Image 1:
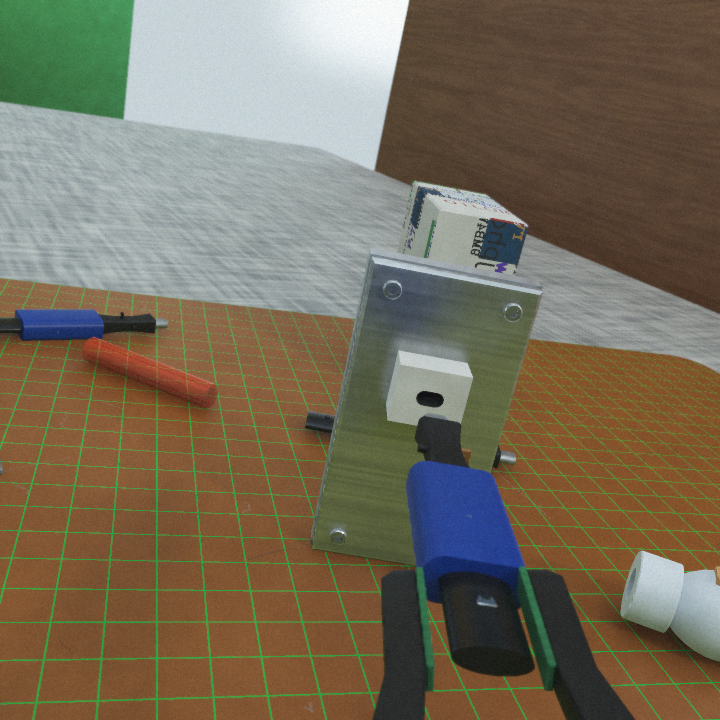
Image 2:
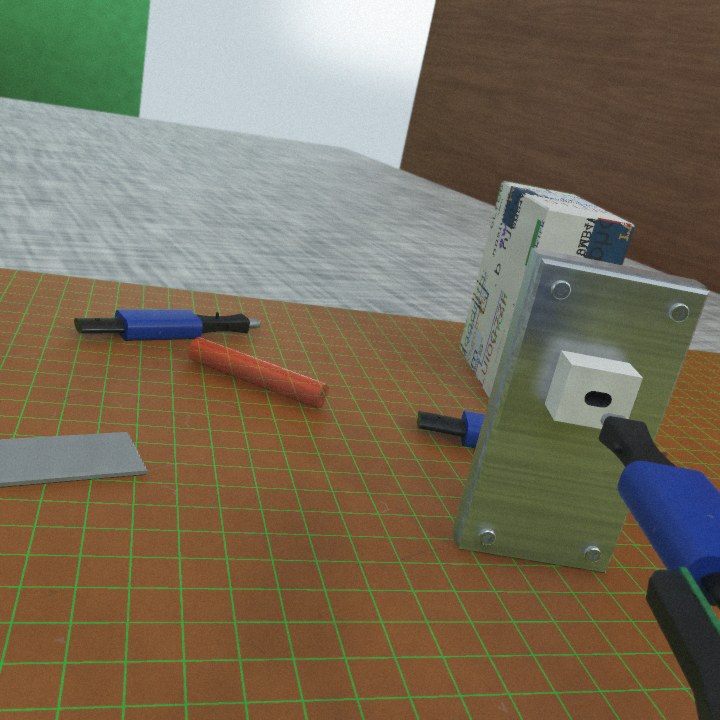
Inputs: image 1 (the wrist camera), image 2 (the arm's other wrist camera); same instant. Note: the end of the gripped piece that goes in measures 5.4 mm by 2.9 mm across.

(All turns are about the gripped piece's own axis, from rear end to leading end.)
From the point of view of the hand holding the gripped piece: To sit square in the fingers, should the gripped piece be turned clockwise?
no

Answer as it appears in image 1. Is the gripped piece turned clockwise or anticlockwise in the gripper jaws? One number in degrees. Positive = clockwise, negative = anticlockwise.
+11

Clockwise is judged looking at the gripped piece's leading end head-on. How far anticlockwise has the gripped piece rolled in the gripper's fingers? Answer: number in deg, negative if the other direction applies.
+11

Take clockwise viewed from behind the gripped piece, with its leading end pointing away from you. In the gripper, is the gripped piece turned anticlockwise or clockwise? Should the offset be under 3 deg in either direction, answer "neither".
clockwise
